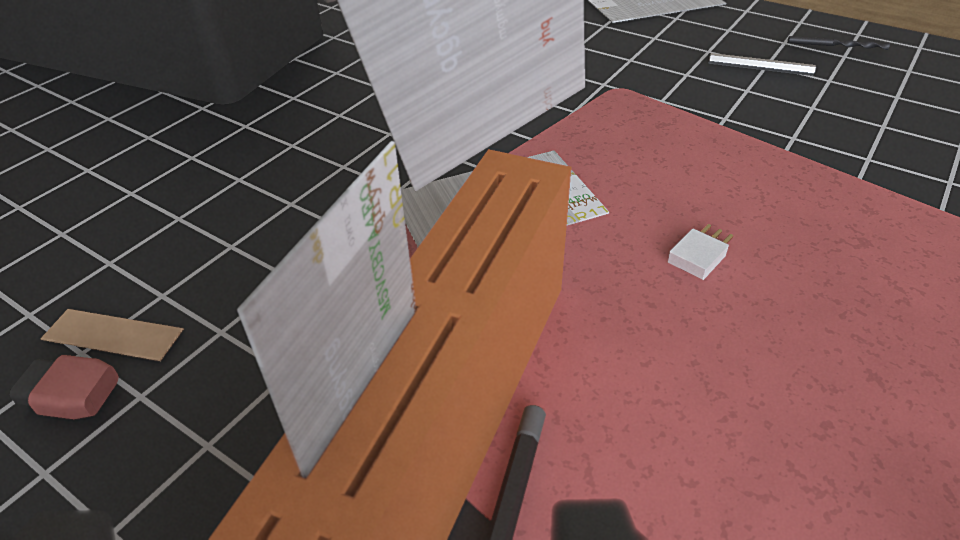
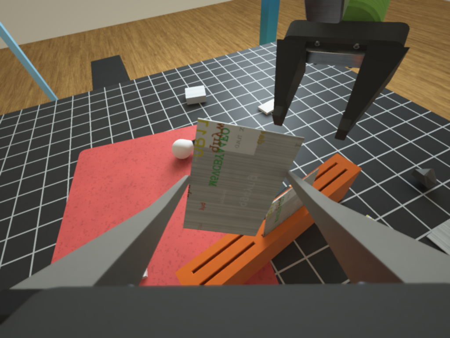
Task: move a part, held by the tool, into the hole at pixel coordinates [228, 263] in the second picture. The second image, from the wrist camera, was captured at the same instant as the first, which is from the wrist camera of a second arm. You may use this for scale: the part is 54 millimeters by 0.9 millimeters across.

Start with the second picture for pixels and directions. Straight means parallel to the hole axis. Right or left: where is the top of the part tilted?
right

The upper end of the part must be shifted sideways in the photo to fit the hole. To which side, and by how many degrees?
Left, 18°

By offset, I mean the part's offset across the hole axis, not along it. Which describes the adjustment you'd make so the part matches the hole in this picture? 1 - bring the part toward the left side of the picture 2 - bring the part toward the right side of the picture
2

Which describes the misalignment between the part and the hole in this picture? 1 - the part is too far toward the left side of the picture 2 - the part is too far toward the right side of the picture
1

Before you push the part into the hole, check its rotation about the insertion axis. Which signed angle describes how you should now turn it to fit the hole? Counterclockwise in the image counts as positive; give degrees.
+36°

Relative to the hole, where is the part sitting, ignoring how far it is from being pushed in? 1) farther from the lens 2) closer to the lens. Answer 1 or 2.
1

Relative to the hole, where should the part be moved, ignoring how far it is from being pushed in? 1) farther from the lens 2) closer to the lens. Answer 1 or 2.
2

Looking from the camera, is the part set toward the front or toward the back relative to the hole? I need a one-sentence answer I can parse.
It is set toward the back.

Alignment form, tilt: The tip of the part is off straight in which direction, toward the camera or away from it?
The tip is off straight by 8° toward the camera.
